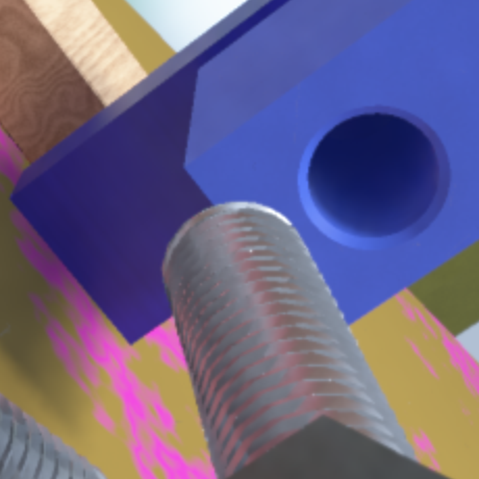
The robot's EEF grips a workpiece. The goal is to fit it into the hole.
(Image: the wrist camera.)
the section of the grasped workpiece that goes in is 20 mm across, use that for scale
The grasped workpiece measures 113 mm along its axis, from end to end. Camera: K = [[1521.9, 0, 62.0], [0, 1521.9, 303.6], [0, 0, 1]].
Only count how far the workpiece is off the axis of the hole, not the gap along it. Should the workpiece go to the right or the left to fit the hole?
It should go to the right.
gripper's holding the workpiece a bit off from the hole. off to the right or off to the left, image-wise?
to the left
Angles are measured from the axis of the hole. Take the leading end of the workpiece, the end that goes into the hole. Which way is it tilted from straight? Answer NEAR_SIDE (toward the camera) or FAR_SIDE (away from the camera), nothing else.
NEAR_SIDE
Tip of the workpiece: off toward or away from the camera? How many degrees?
Toward, 5°
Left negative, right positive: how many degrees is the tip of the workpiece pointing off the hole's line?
-9°
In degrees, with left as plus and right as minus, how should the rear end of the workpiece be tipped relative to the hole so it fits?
+9°
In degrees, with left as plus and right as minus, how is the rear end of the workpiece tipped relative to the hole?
-9°
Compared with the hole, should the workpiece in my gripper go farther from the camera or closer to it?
It should go farther from the camera.
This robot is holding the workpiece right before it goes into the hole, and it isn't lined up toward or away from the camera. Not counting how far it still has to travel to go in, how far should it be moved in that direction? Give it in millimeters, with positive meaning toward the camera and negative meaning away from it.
-6 mm
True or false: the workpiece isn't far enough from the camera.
True
